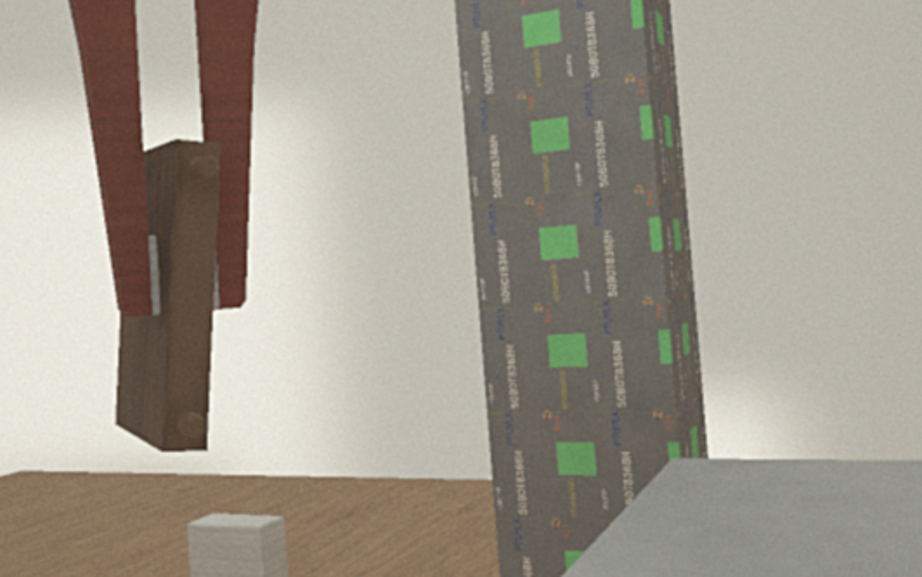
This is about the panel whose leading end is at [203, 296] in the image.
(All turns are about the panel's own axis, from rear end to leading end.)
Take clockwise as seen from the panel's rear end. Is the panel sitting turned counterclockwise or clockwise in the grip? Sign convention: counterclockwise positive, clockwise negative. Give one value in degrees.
6

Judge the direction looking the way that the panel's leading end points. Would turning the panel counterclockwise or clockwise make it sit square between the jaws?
Clockwise

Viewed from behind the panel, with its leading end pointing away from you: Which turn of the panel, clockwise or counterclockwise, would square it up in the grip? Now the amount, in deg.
6 degrees clockwise

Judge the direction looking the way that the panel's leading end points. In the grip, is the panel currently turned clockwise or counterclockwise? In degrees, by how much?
6 degrees counterclockwise
